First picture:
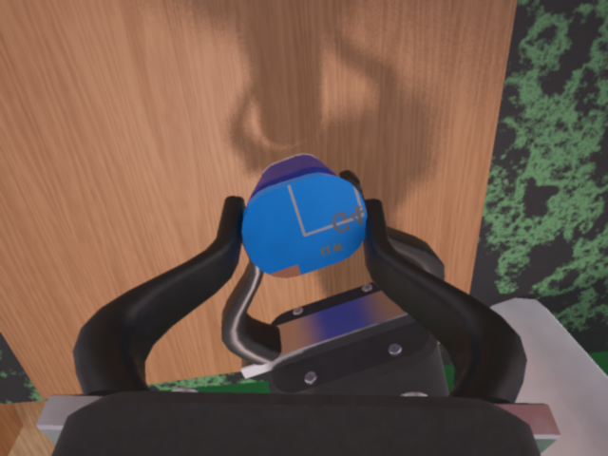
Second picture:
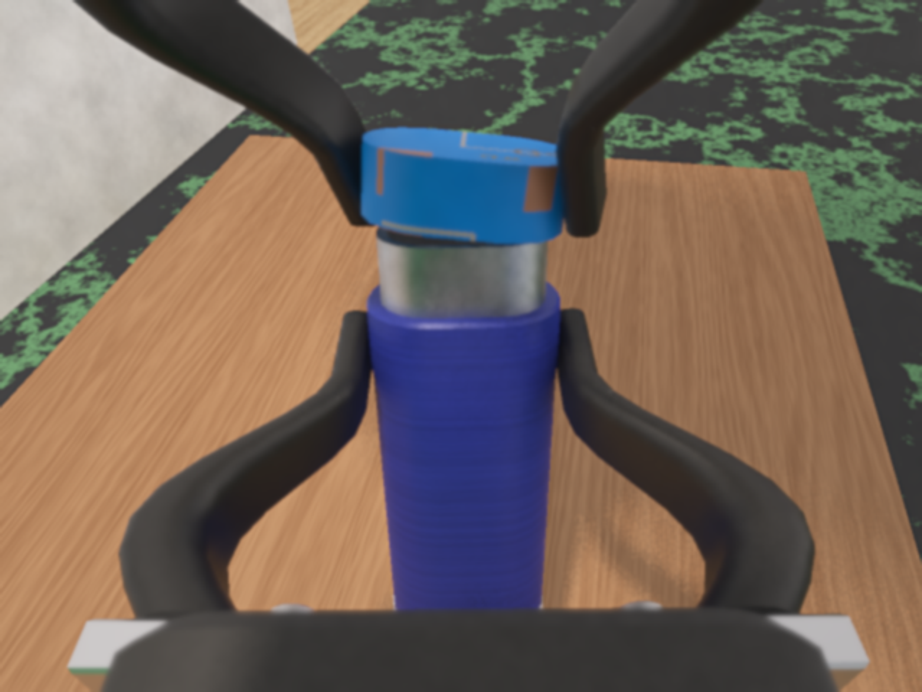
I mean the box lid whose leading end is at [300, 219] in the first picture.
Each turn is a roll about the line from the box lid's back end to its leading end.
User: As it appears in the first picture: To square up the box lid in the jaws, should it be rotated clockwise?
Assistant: Yes

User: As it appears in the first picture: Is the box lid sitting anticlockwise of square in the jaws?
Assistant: Yes
